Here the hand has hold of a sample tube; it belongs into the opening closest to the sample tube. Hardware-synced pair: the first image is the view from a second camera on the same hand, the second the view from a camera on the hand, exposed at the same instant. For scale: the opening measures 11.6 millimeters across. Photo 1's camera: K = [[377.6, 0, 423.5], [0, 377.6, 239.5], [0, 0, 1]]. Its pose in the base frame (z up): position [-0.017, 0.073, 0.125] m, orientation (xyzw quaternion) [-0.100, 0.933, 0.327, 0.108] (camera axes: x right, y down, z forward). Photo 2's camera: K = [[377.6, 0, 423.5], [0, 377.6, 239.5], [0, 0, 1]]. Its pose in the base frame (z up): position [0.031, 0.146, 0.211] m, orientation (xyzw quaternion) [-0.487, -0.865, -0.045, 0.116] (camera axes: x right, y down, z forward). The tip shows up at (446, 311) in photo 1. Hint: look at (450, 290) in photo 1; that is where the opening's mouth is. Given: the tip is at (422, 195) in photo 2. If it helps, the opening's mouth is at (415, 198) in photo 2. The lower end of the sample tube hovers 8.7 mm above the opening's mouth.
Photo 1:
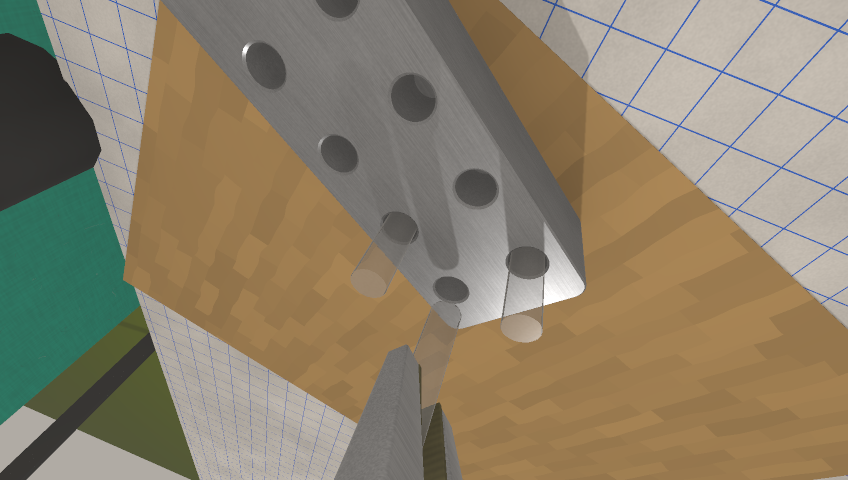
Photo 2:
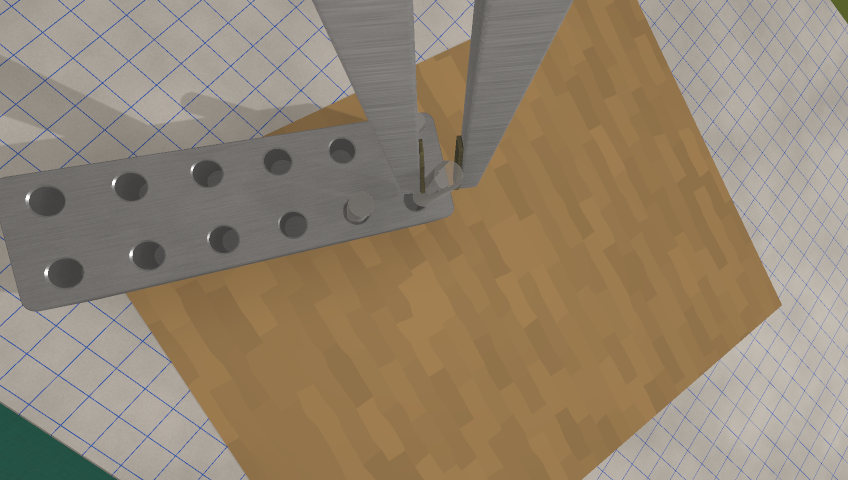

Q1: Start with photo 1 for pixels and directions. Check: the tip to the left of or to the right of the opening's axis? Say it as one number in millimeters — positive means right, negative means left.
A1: 0.7

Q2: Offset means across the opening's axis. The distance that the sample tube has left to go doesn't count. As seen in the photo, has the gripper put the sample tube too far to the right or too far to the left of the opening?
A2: It has put it too far to the right.

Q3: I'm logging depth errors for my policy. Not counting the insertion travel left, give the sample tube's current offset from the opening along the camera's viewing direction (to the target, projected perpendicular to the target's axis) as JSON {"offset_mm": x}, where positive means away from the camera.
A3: {"offset_mm": 0.9}

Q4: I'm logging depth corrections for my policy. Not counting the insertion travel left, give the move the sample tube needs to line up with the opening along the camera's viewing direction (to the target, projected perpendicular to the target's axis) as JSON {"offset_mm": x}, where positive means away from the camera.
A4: {"offset_mm": -0.9}

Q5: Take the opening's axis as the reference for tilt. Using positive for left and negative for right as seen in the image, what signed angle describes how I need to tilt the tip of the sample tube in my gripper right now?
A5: 2°

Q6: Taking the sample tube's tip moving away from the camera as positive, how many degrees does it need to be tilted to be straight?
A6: -2°

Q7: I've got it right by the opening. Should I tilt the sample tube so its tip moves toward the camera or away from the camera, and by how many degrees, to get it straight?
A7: Tip toward the camera, 2°

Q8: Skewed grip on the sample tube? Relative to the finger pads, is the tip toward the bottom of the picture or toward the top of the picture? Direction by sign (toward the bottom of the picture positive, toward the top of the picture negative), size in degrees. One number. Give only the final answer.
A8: -10
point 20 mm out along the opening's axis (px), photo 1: (436, 336)
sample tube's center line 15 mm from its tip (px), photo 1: (434, 346)
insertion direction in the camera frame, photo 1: [0.27, -0.59, 0.76]
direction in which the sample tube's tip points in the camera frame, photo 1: [0.29, -0.55, 0.78]
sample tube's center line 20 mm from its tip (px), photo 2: (431, 188)
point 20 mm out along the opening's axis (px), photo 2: (426, 191)
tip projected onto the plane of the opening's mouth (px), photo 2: (418, 198)
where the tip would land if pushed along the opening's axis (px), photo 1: (452, 292)

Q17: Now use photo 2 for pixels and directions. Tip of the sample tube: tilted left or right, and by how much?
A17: Right by 3°

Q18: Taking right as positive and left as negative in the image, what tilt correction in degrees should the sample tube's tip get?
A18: -3°
